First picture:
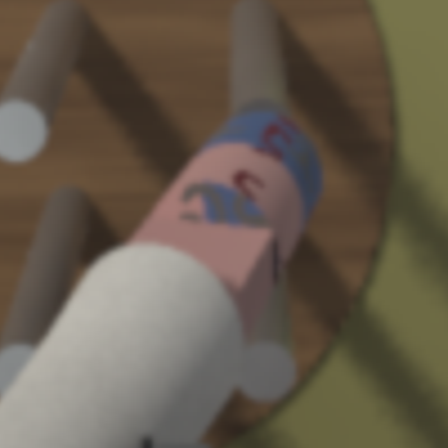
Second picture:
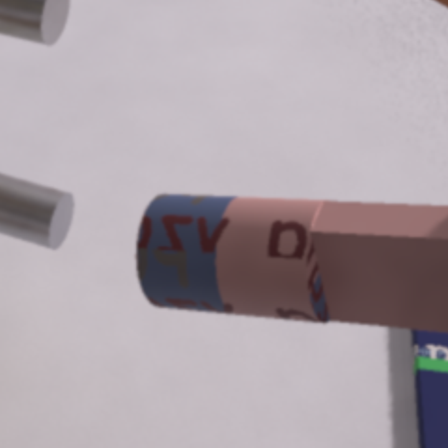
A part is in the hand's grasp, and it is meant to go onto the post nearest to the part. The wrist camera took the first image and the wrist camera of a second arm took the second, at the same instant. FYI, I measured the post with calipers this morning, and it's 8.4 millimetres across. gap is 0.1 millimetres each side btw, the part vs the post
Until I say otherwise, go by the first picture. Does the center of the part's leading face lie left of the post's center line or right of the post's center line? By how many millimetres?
left, 0.1 mm
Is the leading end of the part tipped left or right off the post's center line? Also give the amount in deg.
right, 16°
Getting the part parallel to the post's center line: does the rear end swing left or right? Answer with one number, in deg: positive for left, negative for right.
-16
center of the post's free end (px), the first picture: (262, 128)
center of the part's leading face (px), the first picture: (264, 170)
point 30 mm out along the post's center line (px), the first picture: (268, 222)
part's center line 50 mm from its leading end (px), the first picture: (123, 384)
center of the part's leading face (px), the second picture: (160, 250)
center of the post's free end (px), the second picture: (61, 221)
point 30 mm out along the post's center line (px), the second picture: (269, 282)
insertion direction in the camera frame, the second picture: [-0.90, -0.22, 0.39]
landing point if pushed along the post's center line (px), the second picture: (61, 220)
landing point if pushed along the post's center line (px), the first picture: (261, 128)
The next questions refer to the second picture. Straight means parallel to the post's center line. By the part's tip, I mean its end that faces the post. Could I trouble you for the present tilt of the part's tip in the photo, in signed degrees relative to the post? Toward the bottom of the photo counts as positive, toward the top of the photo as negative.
+11°
